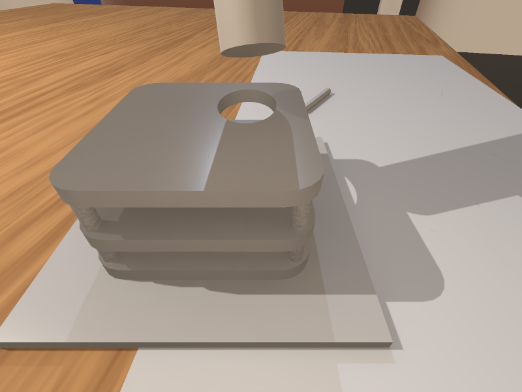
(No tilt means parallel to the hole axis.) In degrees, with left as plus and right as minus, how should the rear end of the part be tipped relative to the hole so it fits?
-5°
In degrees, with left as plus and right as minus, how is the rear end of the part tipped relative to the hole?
+5°
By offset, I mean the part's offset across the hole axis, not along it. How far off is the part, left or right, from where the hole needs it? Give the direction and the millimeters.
2.8 mm right
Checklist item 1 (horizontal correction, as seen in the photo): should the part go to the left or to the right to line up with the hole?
Left
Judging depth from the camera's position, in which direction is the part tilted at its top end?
Away from the camera's position
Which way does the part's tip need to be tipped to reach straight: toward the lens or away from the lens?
Away from the lens, by 20°.
